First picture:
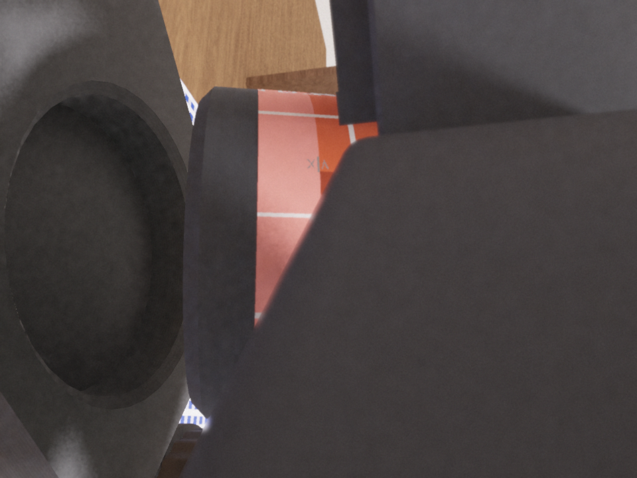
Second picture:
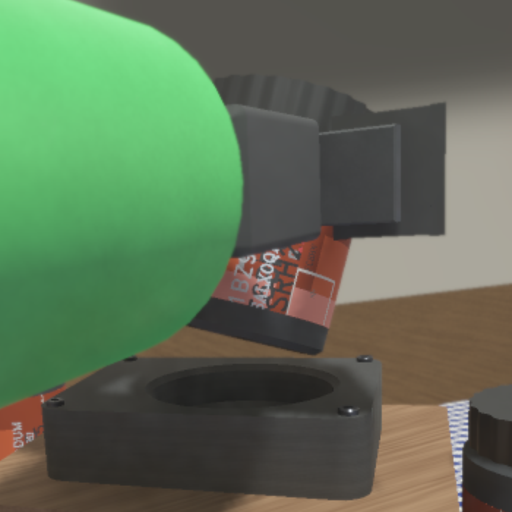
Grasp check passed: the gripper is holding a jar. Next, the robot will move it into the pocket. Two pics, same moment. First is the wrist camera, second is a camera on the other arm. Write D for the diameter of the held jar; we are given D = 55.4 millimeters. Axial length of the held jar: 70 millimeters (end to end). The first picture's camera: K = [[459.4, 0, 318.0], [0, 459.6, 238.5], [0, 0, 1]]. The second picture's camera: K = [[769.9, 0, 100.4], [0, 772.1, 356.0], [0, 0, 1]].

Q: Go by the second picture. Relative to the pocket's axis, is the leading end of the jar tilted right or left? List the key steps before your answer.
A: Leading end at (230, 335)
50 mm back along its center line: (270, 174)
If it were straight, that would be at (222, 167)
The difference has a component of 48.1 px right
At about 3.42 px/mm, that's 48.1 / 3.42 = 14.1 mm
Its rear end leans asin(14.1 / 50) = 16° that way, so its leading end points left
Final answer: Left

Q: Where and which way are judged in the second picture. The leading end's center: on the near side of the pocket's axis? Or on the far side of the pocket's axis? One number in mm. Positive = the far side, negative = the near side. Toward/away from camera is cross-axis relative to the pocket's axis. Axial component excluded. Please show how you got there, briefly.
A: The second picture: leading end at (230, 335), pocket at (240, 383)
The first picture: leading end at (203, 250), pocket at (135, 243)
Let g be the gap along the axis, d the offset away from the second picture's camera, and s the offset to the right in the second picture
s ≈ -2.4 mm
In the second picture it looks 14.7 mm out along the axis: 0.97 g + 0.23 d = 14.7
In the first picture it looks 2.1 mm across the axis (down is positive): -0.66 d + 0.75 s = 2.1
Solving: g = 16.6 mm, d = -5.9 mm
Final answer: -5.9

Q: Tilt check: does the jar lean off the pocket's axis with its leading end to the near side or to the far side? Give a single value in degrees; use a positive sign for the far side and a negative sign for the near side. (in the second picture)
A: -11

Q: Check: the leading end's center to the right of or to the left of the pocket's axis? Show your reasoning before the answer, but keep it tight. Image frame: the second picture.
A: Leading end at (230, 335), pocket at (240, 383)
Gap along the axis ≈ 16.4 mm
Pushed straight in, it lands at (232, 388)
Its miss has a component of 7.8 px left
Scale that way ≈ 3.24 px/mm
Offset = 7.8 / 3.24 = 2.4 mm
Final answer: Left
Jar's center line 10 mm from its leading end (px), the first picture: (260, 251)
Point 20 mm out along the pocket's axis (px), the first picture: (233, 236)
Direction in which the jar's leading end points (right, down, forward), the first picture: [-0.99, -0.02, -0.15]
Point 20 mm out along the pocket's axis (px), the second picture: (237, 321)
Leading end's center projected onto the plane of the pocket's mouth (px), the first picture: (118, 256)

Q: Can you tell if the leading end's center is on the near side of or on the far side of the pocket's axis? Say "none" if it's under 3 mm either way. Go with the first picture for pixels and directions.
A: Near side
